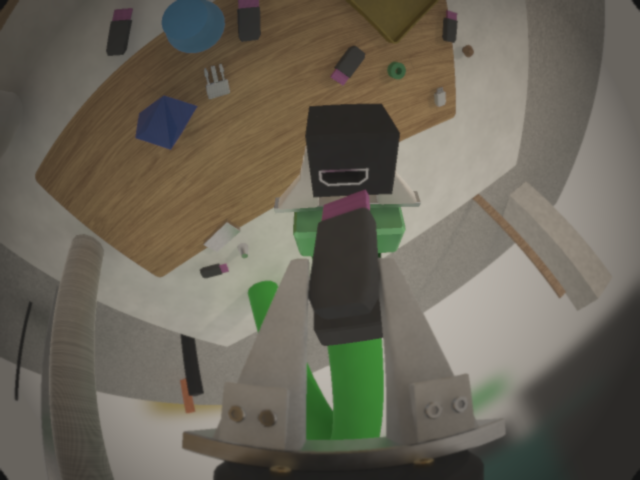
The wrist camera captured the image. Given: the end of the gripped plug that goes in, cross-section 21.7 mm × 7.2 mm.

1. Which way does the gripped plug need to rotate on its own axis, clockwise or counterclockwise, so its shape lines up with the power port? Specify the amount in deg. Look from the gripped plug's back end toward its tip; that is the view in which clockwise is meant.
clockwise, 26 deg
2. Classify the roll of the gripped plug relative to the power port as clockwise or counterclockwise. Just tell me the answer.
counterclockwise
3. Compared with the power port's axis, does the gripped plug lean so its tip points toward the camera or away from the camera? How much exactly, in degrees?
away, 1 deg
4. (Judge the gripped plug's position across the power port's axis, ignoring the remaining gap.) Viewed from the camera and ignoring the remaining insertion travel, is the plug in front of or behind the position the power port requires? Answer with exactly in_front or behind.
behind
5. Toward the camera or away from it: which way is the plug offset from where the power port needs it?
Away
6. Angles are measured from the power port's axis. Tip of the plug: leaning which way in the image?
Right
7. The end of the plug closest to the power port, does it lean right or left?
It leans right.
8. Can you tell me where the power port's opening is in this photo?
(343, 177)
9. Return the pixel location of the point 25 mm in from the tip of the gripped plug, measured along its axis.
(345, 243)
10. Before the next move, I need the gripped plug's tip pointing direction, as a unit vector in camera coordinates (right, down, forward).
[0.10, -0.76, 0.64]
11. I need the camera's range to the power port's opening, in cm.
12.2 cm
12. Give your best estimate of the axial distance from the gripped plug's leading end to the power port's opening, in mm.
12.8 mm
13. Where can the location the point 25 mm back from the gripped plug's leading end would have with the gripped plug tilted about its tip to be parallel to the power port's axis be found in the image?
(351, 243)
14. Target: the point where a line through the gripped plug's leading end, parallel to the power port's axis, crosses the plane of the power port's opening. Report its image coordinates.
(345, 185)
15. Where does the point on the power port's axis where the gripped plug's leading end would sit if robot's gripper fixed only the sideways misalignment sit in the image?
(345, 193)
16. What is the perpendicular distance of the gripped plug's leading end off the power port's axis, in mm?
5.3 mm
